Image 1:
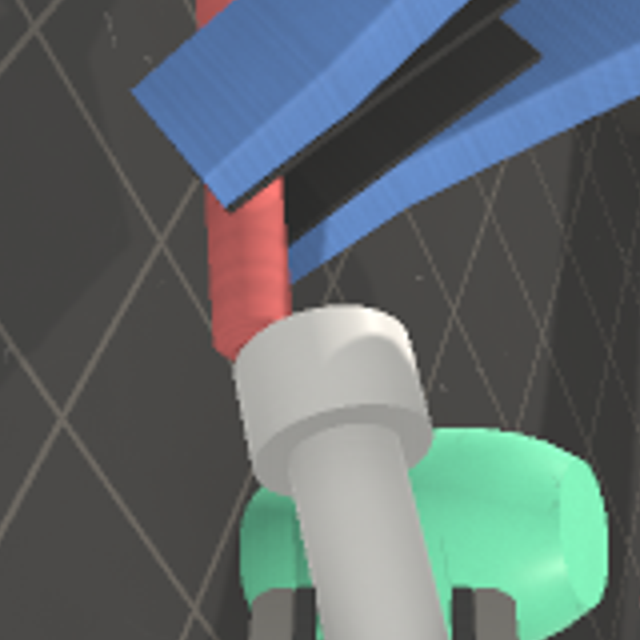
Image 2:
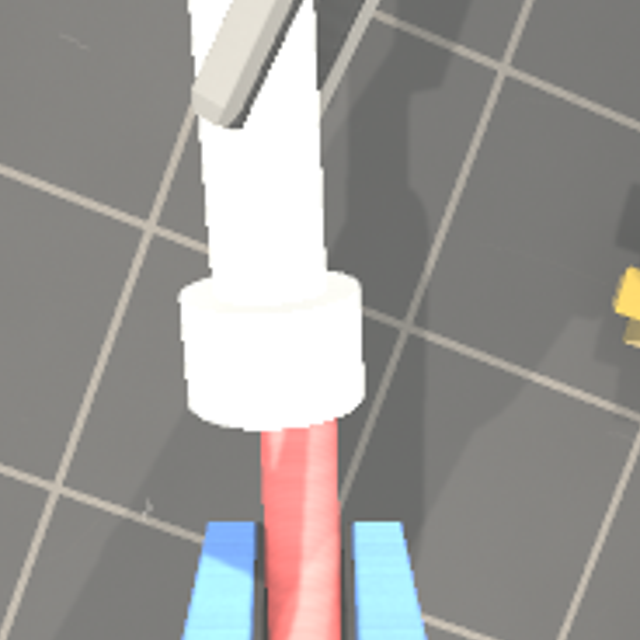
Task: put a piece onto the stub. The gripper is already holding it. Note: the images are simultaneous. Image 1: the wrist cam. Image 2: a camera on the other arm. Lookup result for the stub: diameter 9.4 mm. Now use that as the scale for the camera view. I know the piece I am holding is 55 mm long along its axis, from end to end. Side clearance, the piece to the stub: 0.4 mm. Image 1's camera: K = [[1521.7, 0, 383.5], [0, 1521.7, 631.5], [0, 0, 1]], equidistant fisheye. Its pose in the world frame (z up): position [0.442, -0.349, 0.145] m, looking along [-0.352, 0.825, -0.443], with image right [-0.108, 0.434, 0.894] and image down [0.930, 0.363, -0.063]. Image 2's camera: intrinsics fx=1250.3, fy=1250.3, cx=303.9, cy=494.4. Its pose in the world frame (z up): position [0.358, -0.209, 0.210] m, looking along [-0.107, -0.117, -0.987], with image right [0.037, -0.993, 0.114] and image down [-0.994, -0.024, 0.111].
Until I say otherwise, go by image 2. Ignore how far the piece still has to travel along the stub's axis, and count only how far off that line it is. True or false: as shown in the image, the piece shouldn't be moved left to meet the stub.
True
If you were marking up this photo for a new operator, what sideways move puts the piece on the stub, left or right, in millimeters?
Right, 2.5 mm
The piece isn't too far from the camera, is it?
No, it isn't.
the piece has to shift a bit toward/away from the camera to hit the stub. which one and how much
away, 7.1 mm
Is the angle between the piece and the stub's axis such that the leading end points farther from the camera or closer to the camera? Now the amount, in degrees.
Farther, 6°
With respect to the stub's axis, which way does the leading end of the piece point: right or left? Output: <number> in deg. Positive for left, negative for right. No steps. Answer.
-1
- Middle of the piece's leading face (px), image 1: x=321, y=356
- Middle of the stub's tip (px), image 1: x=255, y=354
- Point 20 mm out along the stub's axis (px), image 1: x=267, y=510
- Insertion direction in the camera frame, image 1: [-0.10, -0.93, 0.36]
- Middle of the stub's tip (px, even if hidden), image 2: x=297, y=394
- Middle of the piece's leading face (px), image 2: x=276, y=399
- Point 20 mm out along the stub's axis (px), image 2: x=291, y=228
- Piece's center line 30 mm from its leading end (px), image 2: x=259, y=133
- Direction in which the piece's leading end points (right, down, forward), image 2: [0.05, 0.91, 0.40]
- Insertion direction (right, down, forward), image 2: [0.03, 0.95, 0.30]
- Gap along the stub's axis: 1.2 mm
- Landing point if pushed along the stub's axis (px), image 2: x=277, y=409
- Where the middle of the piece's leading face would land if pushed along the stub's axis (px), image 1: x=320, y=347
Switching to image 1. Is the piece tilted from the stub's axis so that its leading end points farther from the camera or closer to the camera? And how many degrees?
Farther, 1°
